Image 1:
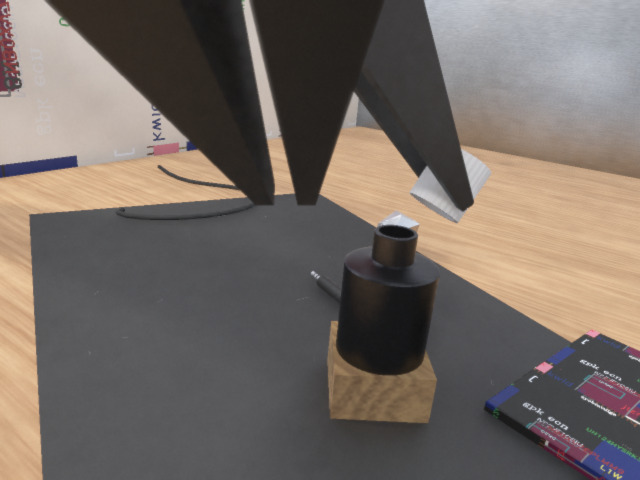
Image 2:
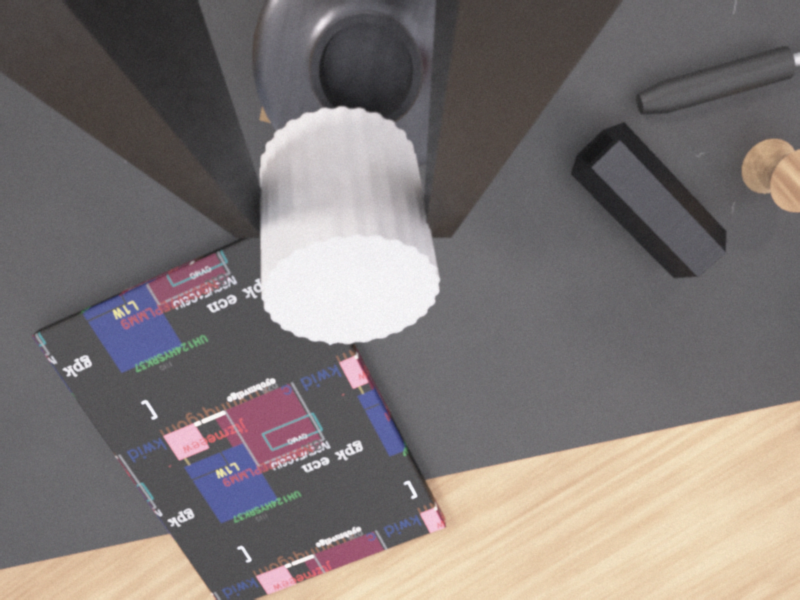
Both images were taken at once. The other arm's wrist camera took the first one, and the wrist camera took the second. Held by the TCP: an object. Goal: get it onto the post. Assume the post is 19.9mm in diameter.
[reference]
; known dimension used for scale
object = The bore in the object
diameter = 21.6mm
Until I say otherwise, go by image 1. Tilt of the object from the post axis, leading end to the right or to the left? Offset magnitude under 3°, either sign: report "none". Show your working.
Leading end at [433, 207]
20 mm back along its center line: [458, 169]
If it were straight, that would be at [440, 163]
The difference has a component of 19.5 px to the right
At about 2.35 px/mm, that's 19.5 / 2.35 = 8.3 mm
Its back end leans asin(8.3 / 20) = 25° that way, so its leading end points to the left
Answer: left
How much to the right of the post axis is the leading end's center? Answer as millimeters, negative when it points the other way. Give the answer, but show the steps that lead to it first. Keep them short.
Leading end at [433, 207], post at [396, 231]
Gap along the axis ≈ 12.7 mm
Pushed straight on, it lands at [428, 234]
Its miss has a component of 32.3 px to the right
Scale that way ≈ 2.23 px/mm
Offset = 32.3 / 2.23 = 14.5 mm
Answer: 14.5
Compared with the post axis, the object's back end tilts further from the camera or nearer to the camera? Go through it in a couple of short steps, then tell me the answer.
If it were straight, the object would be seen about 74° from end-on
It's seen about 96° from end-on
Its back end leans 96 - 74 = 22° further from the camera, so its leading end points nearer to the camera
Answer: further
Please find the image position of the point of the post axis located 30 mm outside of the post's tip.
[405, 167]
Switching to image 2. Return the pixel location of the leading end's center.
[339, 169]
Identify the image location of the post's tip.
[366, 72]
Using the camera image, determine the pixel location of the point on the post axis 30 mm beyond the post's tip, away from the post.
[361, 91]
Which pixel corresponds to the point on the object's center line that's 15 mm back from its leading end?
[346, 238]
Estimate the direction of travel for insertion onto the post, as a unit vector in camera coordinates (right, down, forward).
[-0.02, -0.37, 0.93]
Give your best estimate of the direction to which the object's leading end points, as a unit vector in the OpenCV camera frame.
[-0.12, -0.80, 0.59]
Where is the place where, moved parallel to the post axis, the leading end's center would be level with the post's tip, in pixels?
[342, 154]
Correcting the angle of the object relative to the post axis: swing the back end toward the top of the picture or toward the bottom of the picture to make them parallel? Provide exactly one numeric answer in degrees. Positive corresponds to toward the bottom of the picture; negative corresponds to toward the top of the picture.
-32
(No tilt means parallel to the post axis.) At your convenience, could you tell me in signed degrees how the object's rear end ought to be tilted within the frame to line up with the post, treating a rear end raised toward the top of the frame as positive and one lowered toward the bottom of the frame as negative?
+32°
